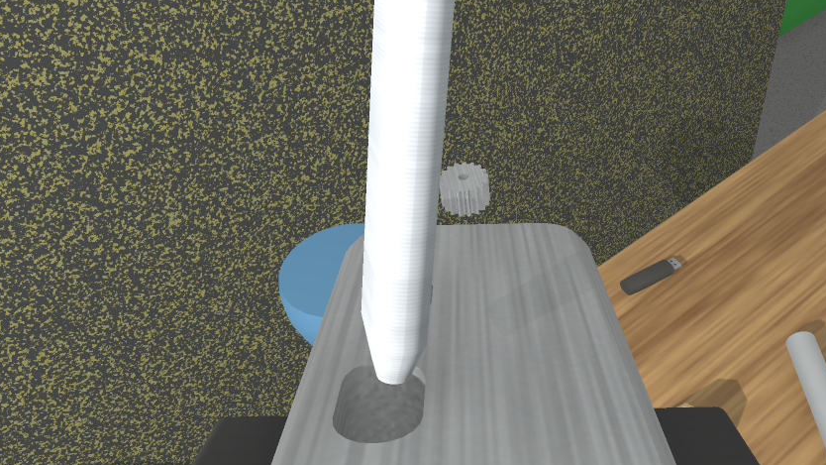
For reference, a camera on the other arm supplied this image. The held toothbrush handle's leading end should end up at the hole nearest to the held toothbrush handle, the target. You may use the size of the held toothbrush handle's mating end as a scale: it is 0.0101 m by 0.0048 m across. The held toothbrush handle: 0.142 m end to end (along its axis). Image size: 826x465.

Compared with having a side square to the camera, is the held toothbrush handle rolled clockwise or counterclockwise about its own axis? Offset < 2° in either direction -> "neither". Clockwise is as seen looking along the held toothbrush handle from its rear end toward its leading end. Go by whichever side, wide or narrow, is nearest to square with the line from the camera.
counterclockwise
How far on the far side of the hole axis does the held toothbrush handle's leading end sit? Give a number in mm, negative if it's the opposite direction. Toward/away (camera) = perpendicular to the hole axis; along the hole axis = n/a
2.4
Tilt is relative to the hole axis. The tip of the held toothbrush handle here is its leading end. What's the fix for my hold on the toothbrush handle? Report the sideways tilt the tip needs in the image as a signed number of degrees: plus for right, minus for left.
6.5°
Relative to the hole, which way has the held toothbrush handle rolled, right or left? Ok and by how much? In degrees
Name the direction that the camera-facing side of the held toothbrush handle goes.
right, 13.9°
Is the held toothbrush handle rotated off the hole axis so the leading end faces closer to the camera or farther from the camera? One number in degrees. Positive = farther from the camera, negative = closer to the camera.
-0.3
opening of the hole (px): (380, 398)
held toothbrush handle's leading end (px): (390, 366)
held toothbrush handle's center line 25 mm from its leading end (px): (408, 77)
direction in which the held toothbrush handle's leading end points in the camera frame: [-0.09, 0.91, 0.40]
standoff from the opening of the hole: 1.7 mm
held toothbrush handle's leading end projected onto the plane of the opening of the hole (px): (391, 382)
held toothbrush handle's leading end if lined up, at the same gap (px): (379, 381)
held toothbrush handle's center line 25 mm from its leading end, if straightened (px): (369, 77)
